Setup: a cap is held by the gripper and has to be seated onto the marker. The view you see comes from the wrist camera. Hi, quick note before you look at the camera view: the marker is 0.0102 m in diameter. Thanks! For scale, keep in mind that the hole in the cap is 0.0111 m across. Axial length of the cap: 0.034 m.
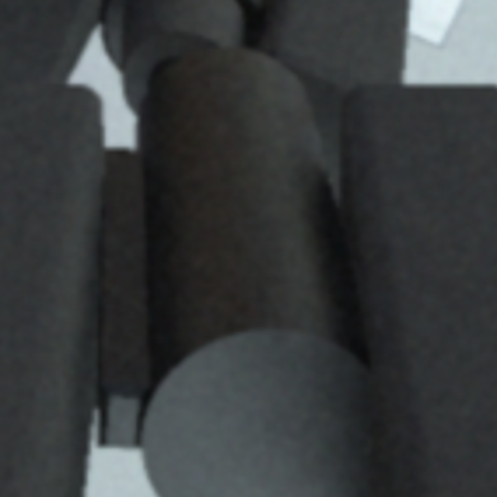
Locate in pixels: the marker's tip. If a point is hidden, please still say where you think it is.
(178, 124)

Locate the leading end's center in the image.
(224, 128)

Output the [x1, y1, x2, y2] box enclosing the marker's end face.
[157, 106, 198, 142]

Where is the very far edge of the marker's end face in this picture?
(177, 142)

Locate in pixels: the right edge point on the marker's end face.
(198, 124)

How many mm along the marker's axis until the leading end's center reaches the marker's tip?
2 mm

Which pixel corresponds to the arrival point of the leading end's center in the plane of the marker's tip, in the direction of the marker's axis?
(224, 114)

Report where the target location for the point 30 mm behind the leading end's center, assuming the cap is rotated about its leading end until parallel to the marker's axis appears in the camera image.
(224, 428)

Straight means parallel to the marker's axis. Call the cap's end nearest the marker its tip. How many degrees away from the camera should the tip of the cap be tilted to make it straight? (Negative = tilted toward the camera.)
-5°

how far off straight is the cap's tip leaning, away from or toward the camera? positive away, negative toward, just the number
+5°

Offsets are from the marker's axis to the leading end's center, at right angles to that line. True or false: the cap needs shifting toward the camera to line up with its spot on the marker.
False

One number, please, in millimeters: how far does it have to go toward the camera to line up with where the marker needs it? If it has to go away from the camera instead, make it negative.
-1 mm

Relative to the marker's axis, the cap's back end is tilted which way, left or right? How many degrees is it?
right, 4°
